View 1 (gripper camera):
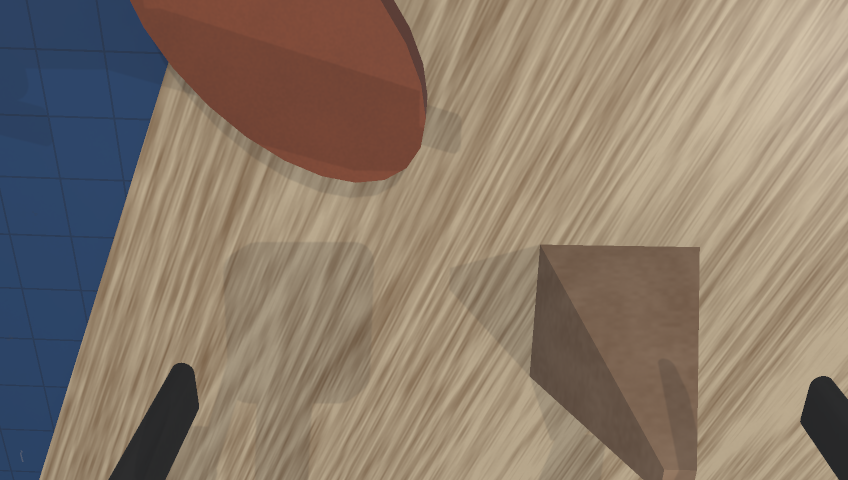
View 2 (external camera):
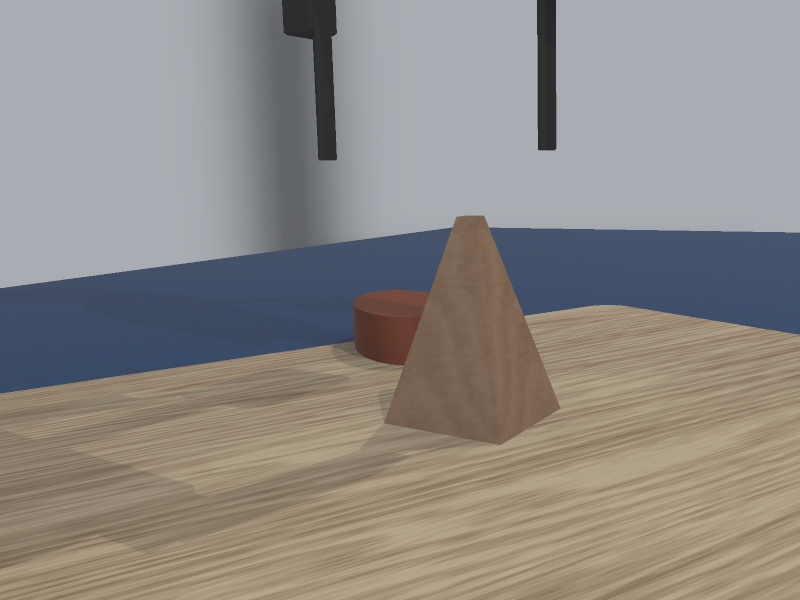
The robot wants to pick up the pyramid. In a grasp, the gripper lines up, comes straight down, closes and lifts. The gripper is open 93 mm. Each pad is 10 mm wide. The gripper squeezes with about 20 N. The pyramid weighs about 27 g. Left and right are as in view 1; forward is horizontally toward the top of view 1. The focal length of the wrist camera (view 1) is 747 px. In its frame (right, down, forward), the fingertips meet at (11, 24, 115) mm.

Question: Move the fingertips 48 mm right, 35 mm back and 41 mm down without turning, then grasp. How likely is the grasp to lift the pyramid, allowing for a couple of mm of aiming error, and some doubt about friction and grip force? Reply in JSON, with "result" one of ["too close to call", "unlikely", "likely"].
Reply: {"result": "likely"}

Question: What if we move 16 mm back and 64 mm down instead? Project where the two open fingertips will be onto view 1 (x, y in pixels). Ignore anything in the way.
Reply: (284, 283) and (672, 291)

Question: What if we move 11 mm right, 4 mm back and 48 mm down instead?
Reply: (319, 270) and (755, 278)

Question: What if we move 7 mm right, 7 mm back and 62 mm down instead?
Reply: (308, 254) and (708, 261)

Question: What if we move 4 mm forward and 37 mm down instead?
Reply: (250, 257) and (725, 265)
